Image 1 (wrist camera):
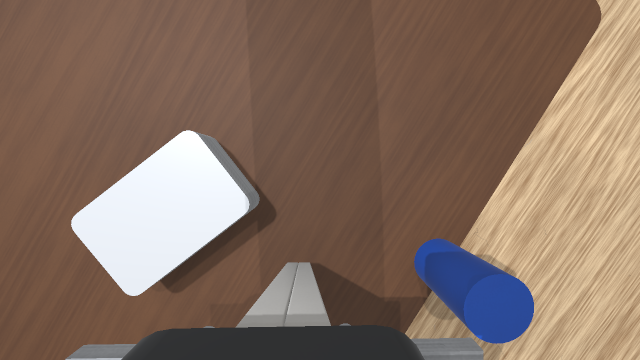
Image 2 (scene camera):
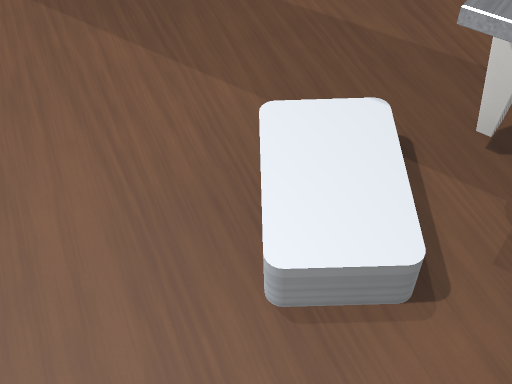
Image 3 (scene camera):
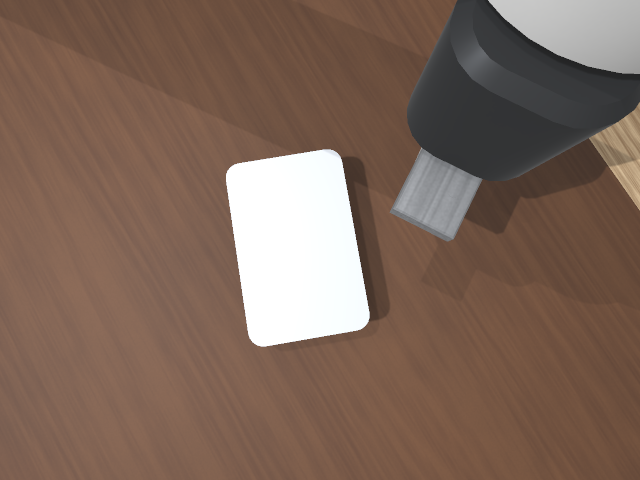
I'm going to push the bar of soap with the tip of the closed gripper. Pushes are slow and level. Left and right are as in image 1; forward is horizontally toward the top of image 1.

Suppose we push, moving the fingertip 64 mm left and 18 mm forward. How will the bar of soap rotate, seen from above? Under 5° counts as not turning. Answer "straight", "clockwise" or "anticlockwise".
clockwise
